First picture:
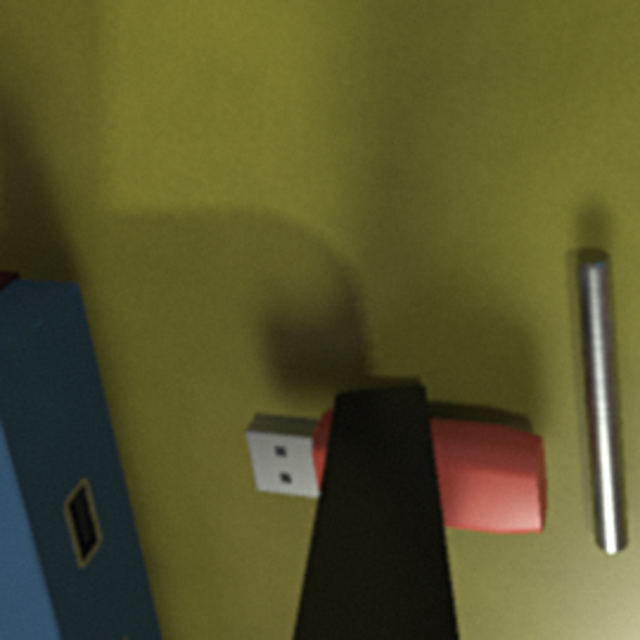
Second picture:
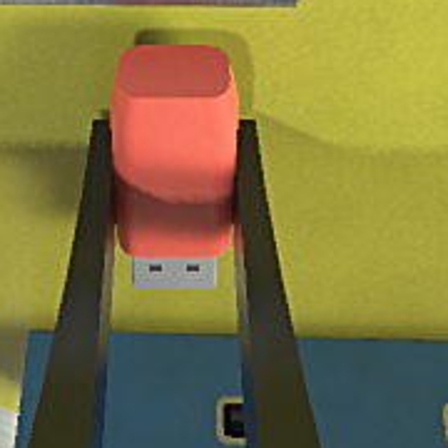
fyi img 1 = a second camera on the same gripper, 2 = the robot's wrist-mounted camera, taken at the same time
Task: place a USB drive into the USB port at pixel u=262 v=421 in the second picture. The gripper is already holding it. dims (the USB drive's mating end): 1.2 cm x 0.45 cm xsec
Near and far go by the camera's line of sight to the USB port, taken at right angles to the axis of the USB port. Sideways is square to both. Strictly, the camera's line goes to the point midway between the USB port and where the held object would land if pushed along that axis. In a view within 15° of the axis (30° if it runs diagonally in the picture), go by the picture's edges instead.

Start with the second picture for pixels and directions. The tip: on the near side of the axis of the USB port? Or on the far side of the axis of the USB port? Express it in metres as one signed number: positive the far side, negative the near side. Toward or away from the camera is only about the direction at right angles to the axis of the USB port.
0.0051
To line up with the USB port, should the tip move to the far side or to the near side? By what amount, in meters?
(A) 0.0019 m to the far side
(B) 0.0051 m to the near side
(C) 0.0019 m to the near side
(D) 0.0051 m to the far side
B
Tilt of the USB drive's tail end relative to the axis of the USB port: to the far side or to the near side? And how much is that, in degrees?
0°
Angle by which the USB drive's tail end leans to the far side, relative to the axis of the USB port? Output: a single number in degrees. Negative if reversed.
0
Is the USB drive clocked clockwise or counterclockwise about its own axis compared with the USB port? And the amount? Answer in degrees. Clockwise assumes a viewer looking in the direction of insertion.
1° counterclockwise
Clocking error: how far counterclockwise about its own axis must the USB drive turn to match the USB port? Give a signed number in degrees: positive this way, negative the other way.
-1
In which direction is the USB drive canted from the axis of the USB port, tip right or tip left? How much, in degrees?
0°
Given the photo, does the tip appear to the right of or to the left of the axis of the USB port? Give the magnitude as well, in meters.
0.0145 m left
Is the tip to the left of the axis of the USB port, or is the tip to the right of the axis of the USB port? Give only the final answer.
Left
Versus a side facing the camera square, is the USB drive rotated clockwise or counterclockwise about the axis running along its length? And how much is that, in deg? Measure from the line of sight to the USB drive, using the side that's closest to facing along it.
0°
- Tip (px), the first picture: (256, 451)
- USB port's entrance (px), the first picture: (83, 522)
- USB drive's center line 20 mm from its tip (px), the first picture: (372, 464)
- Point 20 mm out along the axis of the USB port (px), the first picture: (186, 538)
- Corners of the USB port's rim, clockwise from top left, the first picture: (83, 483), (98, 540), (82, 563), (67, 504)
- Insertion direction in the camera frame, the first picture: [-0.95, 0.01, 0.30]
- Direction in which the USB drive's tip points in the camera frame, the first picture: [-0.95, 0.01, 0.30]
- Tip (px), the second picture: (174, 274)
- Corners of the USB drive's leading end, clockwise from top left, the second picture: (133, 259), (214, 259), (215, 289), (132, 289)
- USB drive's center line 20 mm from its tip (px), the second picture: (174, 195)
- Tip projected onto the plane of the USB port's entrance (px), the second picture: (174, 379)
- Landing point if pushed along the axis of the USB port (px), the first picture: (85, 431)
